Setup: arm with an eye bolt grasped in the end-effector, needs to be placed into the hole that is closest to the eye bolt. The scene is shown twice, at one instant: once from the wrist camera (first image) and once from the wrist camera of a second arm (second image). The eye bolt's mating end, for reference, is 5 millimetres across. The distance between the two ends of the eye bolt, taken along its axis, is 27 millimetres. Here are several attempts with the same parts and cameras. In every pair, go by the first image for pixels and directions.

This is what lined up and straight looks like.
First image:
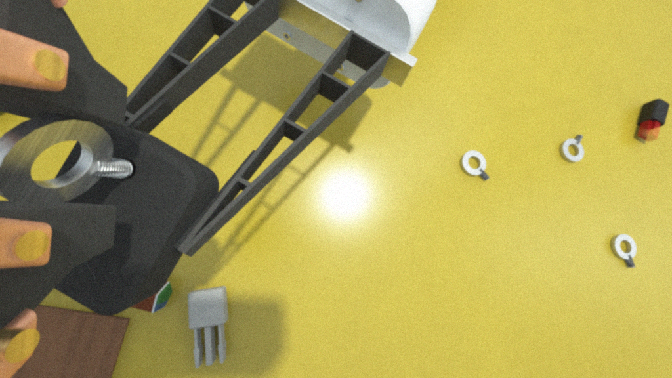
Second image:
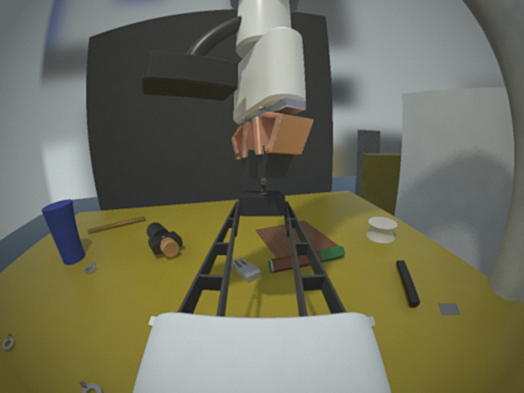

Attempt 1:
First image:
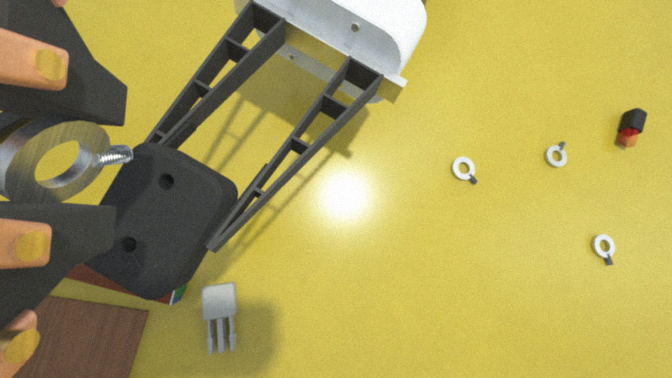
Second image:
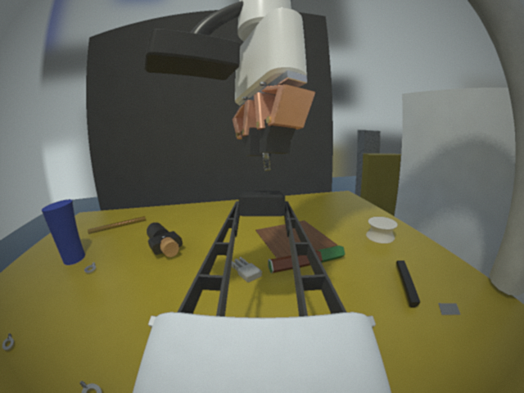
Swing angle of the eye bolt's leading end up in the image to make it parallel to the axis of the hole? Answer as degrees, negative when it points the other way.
-14

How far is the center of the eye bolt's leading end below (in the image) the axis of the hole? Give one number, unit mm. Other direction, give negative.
-7

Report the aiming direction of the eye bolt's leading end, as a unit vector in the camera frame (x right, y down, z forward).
[0.02, -0.22, 0.98]

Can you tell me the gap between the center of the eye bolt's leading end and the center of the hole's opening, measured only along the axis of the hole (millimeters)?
18 mm

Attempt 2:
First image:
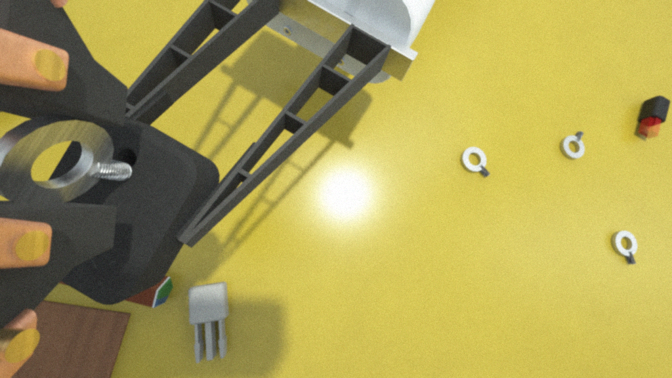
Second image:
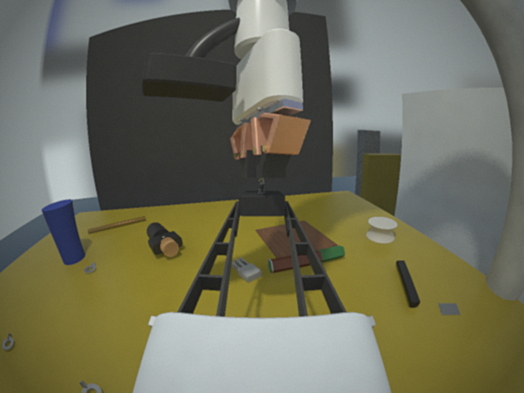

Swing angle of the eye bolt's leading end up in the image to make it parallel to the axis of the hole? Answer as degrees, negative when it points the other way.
2

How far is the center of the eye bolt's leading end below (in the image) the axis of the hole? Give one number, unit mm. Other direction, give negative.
4

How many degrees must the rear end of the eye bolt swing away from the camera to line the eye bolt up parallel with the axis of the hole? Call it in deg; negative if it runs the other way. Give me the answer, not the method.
1

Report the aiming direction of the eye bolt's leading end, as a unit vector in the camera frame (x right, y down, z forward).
[-0.02, 0.06, 1.00]

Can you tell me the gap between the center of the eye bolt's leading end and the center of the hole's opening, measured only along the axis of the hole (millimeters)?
0 mm
